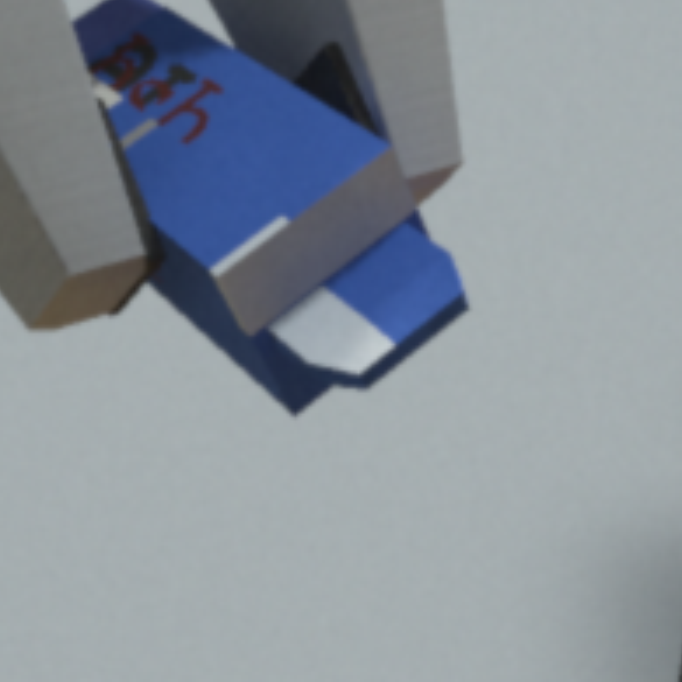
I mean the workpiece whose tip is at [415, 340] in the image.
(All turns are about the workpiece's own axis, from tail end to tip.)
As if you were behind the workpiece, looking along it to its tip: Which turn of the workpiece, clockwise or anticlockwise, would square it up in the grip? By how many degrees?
Anticlockwise, 24°
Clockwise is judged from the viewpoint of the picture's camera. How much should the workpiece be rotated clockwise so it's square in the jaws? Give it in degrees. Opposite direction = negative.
24
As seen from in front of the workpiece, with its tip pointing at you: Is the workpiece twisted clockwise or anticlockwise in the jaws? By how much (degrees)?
Anticlockwise, 24°
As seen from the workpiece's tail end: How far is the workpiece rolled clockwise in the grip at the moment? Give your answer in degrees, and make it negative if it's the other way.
24
